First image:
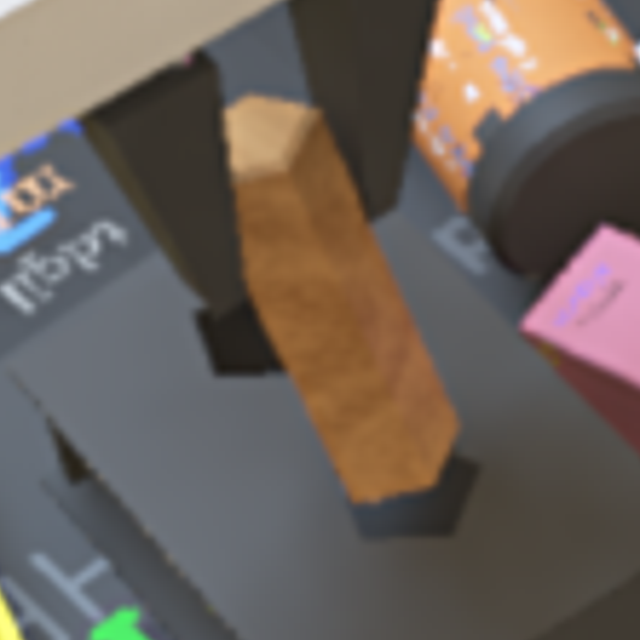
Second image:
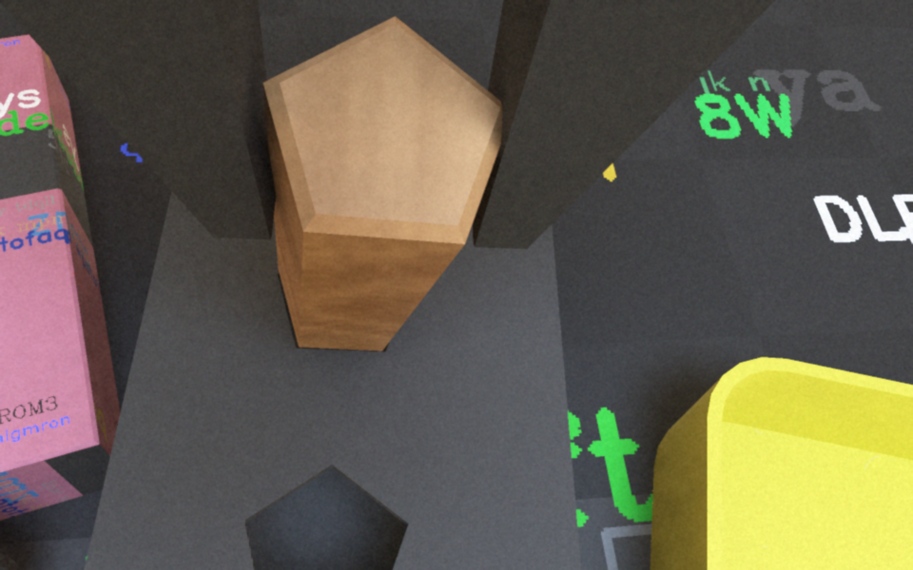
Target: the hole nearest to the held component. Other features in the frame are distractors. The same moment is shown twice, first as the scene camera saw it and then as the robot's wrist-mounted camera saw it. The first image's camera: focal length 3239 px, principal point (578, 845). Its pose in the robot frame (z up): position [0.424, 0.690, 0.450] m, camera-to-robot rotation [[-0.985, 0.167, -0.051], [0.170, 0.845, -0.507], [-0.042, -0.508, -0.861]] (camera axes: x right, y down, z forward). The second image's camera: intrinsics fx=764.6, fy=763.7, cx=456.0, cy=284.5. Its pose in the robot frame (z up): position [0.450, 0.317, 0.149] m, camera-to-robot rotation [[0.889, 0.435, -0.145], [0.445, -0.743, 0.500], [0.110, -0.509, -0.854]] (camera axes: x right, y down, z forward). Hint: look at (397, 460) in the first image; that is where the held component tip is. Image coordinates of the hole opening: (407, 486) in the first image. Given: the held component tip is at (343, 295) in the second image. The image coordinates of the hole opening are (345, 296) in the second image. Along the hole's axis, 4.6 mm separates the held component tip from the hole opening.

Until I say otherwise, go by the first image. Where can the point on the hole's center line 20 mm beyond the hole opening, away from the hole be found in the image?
(396, 409)
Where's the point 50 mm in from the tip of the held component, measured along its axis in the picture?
(284, 220)
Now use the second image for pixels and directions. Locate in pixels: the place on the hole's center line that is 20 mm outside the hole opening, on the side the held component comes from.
(343, 231)
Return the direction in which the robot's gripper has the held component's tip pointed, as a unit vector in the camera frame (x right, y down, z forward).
[-0.20, 0.22, 0.95]
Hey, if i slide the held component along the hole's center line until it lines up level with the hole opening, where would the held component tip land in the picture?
(344, 308)
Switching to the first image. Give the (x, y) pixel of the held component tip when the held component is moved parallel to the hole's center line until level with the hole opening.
(399, 477)
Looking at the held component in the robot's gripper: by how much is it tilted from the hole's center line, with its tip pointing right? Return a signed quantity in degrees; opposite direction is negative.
13
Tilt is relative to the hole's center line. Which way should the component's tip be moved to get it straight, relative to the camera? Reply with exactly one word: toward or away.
away
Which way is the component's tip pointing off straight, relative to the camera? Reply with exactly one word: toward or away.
toward
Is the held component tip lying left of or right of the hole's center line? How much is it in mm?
left, 1.1 mm
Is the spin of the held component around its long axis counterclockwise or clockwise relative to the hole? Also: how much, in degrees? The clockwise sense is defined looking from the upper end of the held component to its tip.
counterclockwise, 1°
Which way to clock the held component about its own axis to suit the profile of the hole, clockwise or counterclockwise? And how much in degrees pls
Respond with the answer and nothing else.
clockwise, 1°
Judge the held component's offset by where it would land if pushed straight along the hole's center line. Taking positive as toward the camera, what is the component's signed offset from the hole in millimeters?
-2.0 mm
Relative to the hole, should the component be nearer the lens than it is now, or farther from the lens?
Nearer
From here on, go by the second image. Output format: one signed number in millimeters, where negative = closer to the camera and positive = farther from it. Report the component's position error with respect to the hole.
-2.3
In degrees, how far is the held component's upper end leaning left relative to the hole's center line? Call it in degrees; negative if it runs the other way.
-4
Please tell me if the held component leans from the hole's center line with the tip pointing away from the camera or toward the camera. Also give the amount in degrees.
away, 18°
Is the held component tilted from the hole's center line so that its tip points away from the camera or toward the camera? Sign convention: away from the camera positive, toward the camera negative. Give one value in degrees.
18
